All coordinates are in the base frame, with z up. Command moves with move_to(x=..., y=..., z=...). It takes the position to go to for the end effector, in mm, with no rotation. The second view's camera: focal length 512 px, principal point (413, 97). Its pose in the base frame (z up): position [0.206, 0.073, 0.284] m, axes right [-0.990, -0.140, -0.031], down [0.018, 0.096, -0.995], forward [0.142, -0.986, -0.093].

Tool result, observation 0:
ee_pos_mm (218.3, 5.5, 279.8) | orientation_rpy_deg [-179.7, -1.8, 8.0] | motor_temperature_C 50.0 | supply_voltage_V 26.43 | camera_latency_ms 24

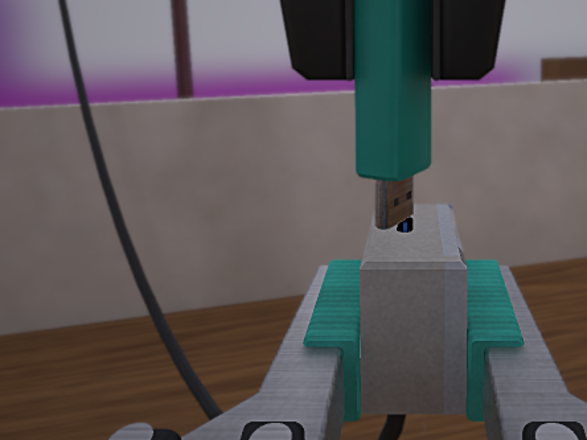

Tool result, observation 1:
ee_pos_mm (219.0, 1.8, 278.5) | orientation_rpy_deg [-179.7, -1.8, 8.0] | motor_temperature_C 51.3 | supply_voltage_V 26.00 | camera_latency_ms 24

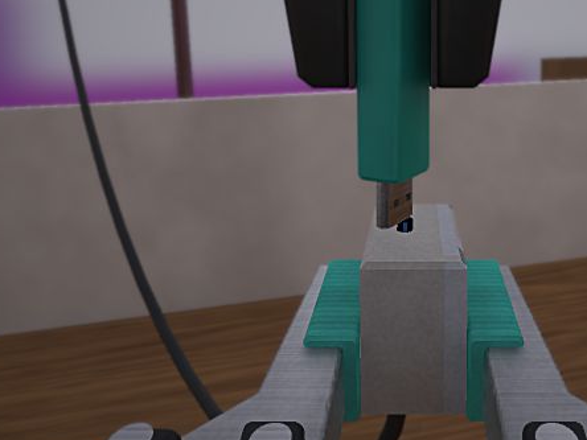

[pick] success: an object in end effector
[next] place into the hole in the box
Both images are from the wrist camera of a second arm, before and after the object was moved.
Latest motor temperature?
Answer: 51.3 C
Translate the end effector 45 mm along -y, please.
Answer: move_to(x=219.0, y=-43.2, z=278.5)
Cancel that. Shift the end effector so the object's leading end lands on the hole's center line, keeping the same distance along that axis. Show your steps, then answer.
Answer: Now at (219.0, 1.8, 278.5)
Move by (1.2, -16.9, -0.1)
x: 219.0 + 1.2 = 220.2
y: 1.8 - 16.9 = -15.1
z: 278.5 - 0.1 = 278.4
=> move_to(x=220.2, y=-15.1, z=278.4)
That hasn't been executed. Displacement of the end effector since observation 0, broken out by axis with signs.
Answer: (0.7, -3.7, -1.3)
